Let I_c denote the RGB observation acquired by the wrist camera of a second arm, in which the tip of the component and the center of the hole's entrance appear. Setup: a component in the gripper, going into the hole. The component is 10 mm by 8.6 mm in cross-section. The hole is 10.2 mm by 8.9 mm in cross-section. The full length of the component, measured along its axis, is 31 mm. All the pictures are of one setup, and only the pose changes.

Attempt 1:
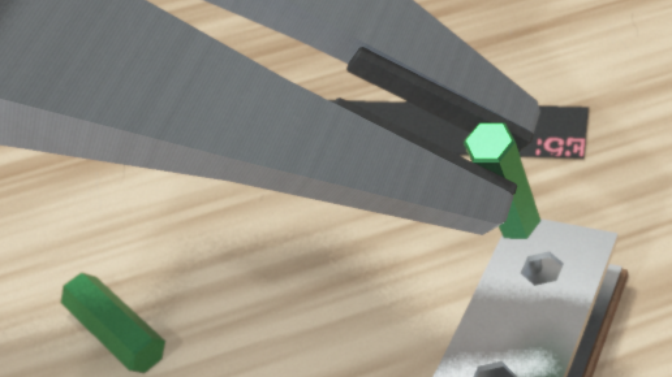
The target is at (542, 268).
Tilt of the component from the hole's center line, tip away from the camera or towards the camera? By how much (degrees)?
away, 13°
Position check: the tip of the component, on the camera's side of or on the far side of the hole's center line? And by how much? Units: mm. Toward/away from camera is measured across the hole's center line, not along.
camera's side, 5 mm
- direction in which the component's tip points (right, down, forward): [0.17, 0.60, 0.78]
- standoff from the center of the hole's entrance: 23 mm

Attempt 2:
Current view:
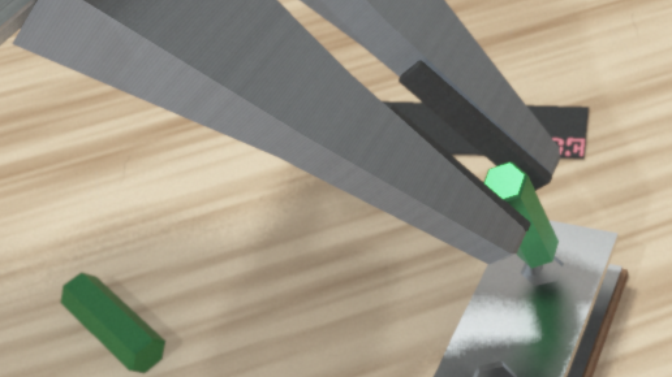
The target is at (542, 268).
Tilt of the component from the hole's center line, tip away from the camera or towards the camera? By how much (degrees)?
away, 14°
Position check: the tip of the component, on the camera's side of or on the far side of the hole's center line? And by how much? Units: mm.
0 mm
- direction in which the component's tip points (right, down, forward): [0.23, 0.58, 0.78]
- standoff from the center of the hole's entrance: 7 mm

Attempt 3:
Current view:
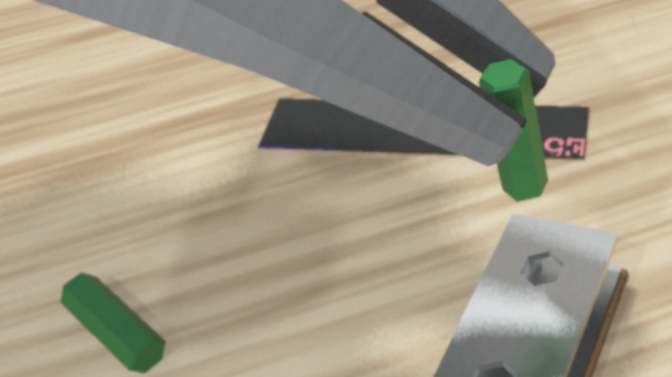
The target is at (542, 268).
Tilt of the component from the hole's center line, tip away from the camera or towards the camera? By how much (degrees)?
0°
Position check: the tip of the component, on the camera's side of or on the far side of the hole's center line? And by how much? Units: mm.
0 mm
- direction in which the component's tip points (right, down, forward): [0.14, 0.77, 0.62]
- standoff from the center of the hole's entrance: 27 mm

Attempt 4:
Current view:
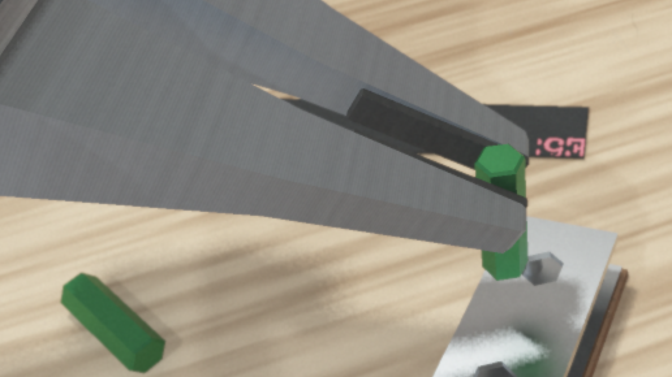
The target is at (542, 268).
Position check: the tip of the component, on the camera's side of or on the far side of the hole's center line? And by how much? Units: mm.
camera's side, 8 mm
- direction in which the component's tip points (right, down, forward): [0.02, 0.79, 0.61]
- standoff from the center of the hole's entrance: 13 mm

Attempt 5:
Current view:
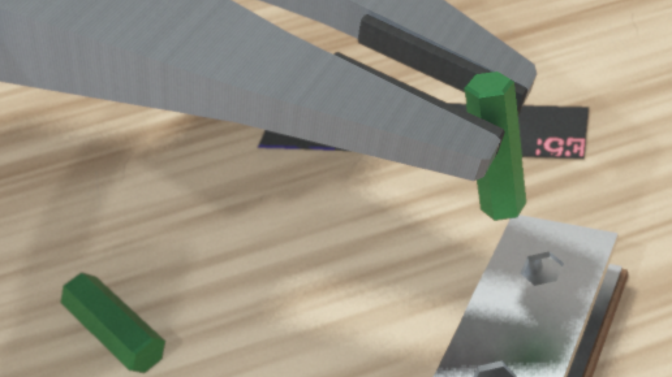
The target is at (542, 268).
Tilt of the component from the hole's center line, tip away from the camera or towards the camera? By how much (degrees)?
towards, 8°
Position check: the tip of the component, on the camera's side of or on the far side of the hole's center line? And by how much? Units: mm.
camera's side, 1 mm
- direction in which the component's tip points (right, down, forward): [0.08, 0.86, 0.50]
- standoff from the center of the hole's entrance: 23 mm

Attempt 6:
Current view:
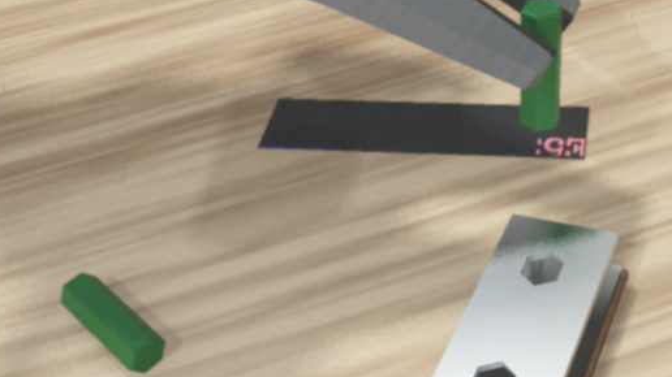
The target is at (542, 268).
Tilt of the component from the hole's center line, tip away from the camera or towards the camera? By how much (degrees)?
towards, 6°
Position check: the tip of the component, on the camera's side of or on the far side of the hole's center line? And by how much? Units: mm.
far side, 30 mm
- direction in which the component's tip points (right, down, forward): [-0.01, 0.85, 0.52]
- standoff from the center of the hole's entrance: 17 mm
